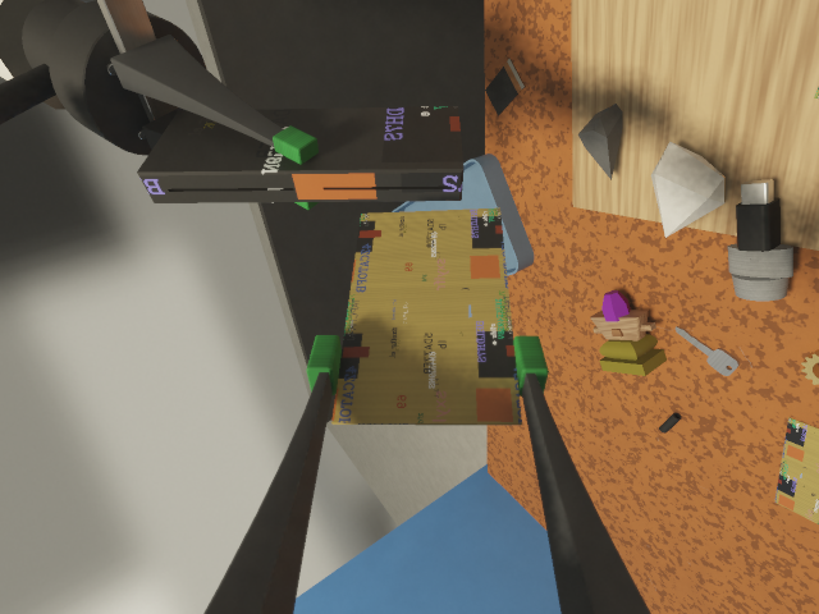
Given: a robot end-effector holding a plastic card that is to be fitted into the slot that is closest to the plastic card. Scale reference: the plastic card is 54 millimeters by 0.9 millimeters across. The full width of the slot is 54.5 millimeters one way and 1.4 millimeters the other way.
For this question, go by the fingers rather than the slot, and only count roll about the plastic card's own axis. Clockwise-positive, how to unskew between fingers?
+3.6°

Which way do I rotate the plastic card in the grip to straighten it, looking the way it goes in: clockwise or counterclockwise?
clockwise

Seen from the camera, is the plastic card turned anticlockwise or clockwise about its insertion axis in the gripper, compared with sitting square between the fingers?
Anticlockwise

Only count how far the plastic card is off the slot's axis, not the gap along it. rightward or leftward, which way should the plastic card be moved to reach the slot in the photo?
leftward

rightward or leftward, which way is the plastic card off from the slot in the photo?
rightward

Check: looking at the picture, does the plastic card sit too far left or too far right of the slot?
Too far right

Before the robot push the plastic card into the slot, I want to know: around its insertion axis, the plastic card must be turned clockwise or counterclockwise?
Clockwise

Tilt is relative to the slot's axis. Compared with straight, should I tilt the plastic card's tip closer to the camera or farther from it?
Farther from the camera.

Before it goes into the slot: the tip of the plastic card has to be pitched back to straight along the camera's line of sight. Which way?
Away from the lens

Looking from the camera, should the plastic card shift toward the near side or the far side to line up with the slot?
Far side

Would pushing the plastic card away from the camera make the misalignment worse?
No
